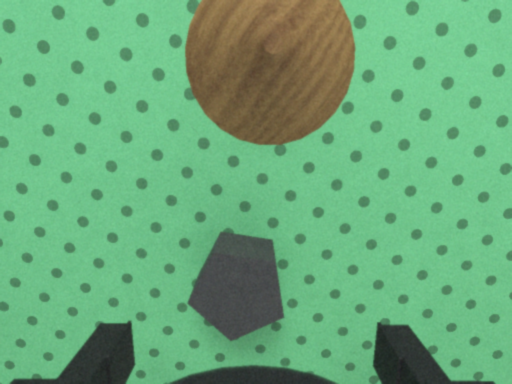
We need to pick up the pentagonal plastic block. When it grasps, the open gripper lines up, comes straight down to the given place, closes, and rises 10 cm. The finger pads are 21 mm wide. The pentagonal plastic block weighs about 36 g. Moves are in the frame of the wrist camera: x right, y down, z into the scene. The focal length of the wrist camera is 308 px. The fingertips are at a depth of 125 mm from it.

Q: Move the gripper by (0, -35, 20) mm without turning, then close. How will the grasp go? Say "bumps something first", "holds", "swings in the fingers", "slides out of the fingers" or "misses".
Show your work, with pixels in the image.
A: Open fingertips: (149, 247) and (357, 248)
Their height above the table: 21 mm
Way in: clear.
The fingers overlap it by 7 mm from their tips.
Width at the pads: 34 mm
Once gripped, the pads press on it about 20° from head-on.
Weight: about 36 g
Center of mass: (239, 281), 16 mm horizontally from the middle of where it's gripped
The pads can hold that.
Answer: holds
